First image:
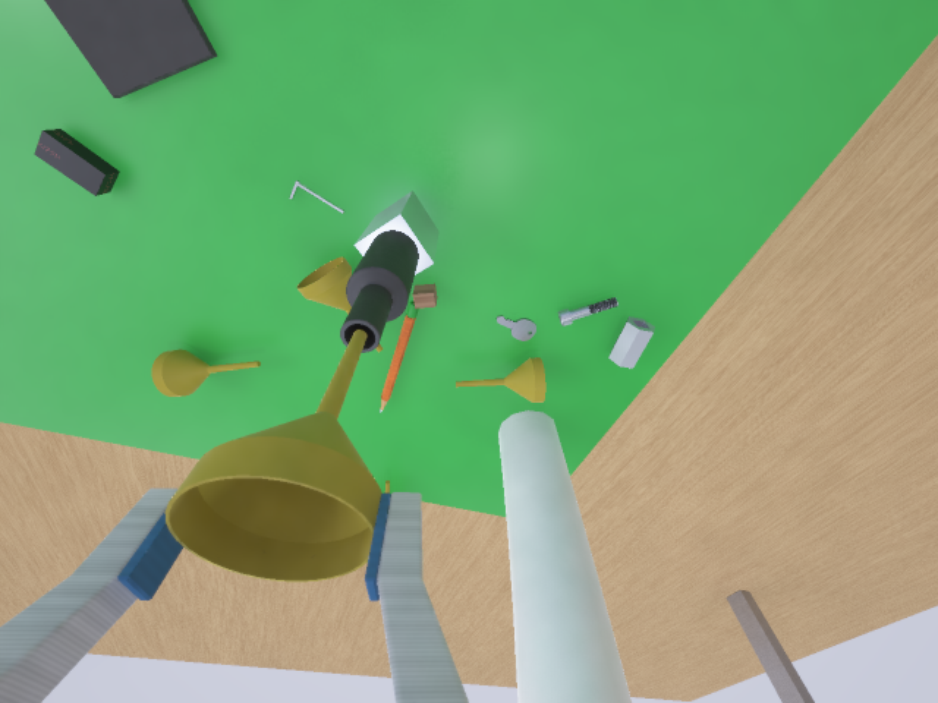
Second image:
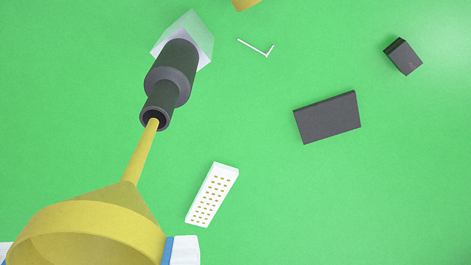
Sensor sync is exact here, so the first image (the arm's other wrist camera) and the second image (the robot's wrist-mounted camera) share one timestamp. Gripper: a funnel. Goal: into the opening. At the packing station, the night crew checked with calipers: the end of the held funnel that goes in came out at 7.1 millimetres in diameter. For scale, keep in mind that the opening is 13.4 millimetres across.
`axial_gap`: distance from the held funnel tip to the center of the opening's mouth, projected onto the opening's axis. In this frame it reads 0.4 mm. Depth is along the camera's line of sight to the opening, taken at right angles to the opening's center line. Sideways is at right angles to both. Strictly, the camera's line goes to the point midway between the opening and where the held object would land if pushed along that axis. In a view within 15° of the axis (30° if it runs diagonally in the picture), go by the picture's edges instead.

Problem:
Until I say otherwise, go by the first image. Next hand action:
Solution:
It's lined up and straight, so push it straight in.
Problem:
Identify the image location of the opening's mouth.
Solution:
(359, 337)
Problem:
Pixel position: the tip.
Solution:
(360, 335)
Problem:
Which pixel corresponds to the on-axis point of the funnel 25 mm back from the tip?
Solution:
(345, 371)
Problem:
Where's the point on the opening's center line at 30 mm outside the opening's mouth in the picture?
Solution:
(341, 381)
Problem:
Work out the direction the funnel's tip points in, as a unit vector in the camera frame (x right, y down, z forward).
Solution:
[-0.02, -0.57, 0.82]
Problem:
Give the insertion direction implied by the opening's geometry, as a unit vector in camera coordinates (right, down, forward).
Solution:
[-0.02, -0.57, 0.82]
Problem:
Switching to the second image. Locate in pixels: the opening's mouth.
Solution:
(154, 119)
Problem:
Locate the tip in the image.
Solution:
(154, 121)
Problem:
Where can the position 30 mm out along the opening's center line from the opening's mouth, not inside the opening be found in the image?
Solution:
(140, 153)
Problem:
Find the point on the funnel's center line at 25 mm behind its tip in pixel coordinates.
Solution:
(142, 149)
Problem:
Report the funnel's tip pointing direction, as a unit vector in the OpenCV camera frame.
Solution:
[-0.01, -0.57, 0.82]
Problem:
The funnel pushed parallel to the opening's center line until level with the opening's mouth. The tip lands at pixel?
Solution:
(154, 121)
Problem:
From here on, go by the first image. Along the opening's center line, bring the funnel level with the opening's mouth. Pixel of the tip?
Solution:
(360, 334)
